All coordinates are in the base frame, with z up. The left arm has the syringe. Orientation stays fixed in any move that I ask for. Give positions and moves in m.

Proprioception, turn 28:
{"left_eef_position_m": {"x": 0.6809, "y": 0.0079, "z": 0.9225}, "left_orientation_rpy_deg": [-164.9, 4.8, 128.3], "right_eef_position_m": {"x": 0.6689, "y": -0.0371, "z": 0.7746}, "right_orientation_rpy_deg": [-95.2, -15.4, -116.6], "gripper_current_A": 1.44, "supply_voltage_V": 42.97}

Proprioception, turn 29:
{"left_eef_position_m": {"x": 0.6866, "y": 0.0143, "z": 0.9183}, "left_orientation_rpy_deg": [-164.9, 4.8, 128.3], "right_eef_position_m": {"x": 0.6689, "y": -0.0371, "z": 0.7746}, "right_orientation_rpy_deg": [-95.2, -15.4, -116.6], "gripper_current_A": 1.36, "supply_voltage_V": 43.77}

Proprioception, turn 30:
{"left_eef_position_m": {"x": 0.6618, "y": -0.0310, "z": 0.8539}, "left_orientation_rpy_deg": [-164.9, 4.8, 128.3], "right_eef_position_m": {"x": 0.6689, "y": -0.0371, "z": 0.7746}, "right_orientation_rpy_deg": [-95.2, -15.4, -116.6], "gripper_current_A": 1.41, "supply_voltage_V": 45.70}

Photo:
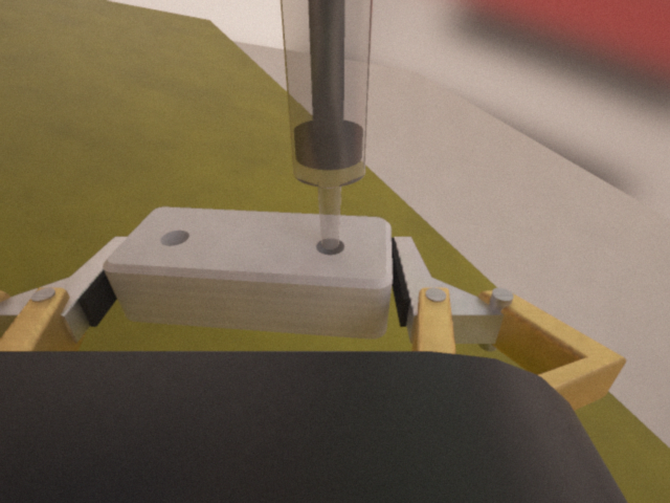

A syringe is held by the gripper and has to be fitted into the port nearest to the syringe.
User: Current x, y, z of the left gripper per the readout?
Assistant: {"x": 0.6618, "y": -0.0310, "z": 0.8539}
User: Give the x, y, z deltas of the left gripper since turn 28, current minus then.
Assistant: {"x": -0.0191, "y": -0.0389, "z": -0.0686}
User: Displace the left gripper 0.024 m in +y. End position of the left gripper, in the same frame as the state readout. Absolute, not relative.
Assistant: {"x": 0.6618, "y": -0.0070, "z": 0.8539}
